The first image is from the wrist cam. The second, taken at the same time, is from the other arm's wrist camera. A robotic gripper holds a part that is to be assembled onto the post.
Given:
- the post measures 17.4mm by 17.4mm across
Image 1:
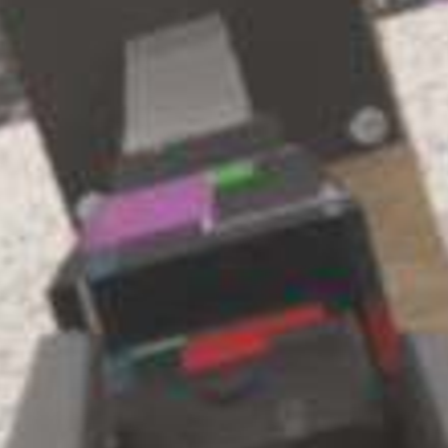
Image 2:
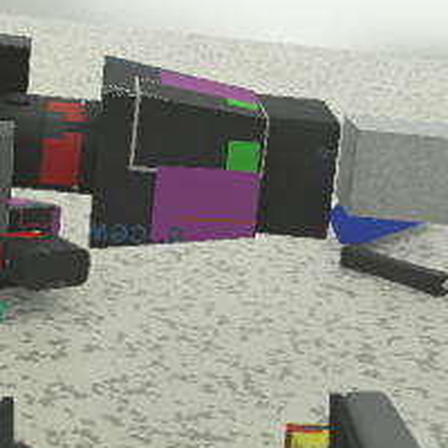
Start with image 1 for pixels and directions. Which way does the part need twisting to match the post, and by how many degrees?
Counterclockwise, 2°

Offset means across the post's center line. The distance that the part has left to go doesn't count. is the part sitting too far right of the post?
yes

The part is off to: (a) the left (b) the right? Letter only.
b
